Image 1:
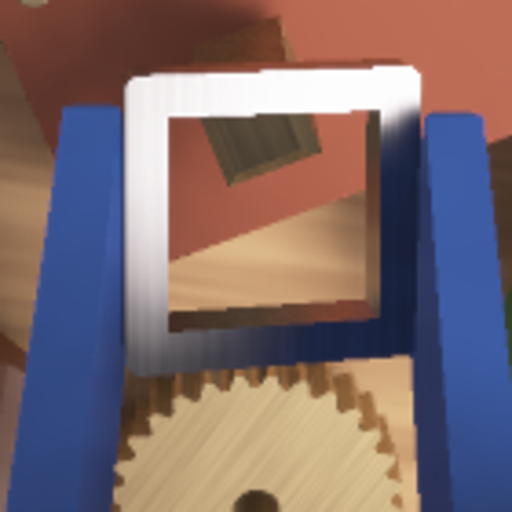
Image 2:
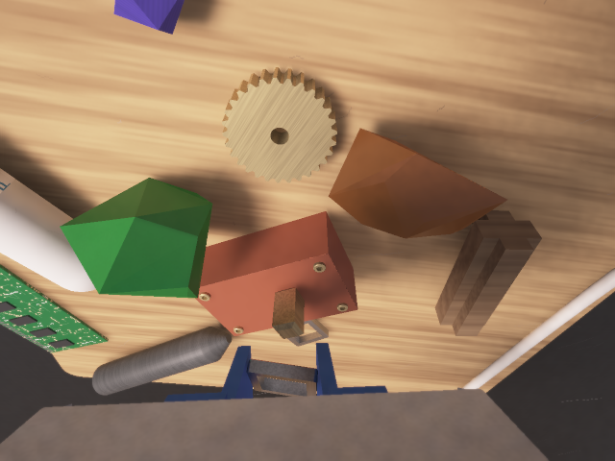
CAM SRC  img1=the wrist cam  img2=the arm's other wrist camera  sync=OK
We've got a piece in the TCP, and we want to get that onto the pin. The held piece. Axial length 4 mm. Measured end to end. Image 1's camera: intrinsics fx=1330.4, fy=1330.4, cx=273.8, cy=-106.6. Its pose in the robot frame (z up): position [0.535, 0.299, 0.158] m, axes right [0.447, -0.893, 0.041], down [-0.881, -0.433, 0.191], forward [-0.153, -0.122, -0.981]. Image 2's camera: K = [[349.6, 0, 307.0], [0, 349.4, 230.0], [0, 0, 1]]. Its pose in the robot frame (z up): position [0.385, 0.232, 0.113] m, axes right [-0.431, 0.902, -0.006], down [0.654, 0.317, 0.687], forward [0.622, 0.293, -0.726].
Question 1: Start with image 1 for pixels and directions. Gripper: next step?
Swing the piece's back end 9° left and 7° away from the camera, pivoting on its leading end. Turn it 22° counterclockwise, as seen from its back end. Then slide it straight on.
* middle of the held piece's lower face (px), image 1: x=265, y=204
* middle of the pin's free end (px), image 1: x=257, y=132
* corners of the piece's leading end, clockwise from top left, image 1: x=121, y=66, x=405, y=57, x=403, y=334, x=122, y=354
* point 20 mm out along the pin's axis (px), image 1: x=265, y=228
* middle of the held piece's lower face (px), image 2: x=285, y=373
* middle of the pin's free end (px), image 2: x=287, y=333
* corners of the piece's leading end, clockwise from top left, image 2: x=248, y=358, x=318, y=368, x=317, y=387, x=257, y=378
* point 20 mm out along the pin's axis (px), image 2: x=285, y=386
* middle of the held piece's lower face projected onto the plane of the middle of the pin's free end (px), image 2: x=287, y=333
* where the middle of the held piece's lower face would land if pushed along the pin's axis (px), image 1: x=259, y=132
